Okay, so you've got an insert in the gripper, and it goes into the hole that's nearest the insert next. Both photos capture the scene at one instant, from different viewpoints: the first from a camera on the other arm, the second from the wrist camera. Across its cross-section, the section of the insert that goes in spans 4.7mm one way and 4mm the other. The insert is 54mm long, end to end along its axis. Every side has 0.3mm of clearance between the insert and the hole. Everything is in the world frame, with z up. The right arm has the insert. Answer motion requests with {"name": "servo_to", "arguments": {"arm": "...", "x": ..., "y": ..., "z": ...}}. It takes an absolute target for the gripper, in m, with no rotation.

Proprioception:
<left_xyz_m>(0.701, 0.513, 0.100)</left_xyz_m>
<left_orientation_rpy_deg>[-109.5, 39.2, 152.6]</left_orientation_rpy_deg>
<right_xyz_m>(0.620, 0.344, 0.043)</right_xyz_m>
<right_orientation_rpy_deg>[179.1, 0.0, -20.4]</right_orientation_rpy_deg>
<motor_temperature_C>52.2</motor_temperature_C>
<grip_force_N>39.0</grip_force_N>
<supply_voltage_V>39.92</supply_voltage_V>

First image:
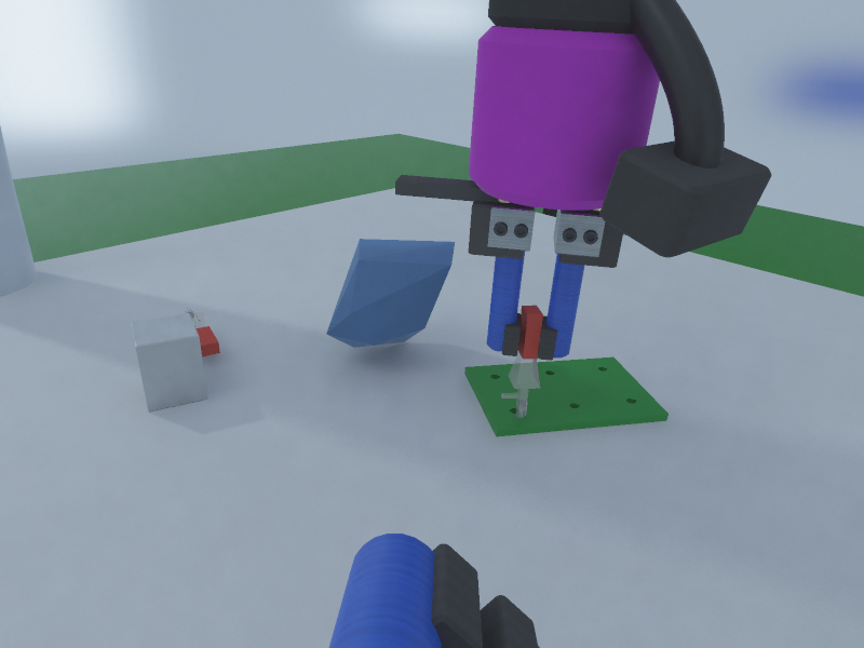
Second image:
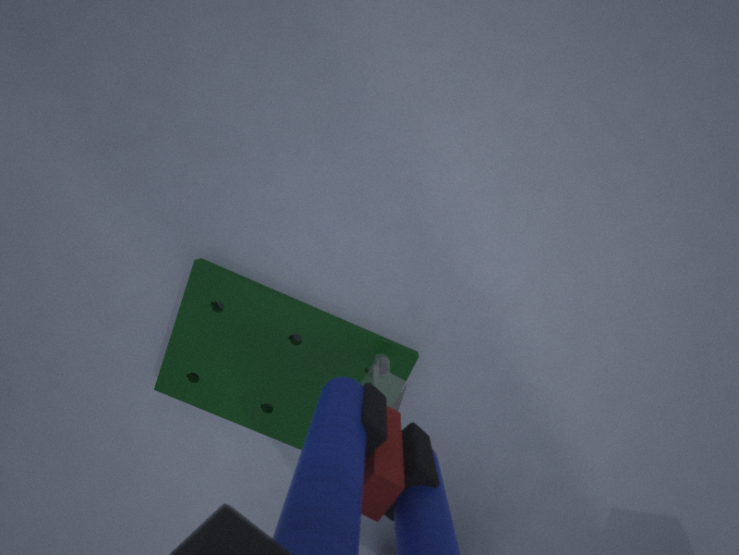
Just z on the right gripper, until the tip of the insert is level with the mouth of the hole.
{"name": "servo_to", "arguments": {"arm": "right", "x": 0.620, "y": 0.344, "z": 0.040}}
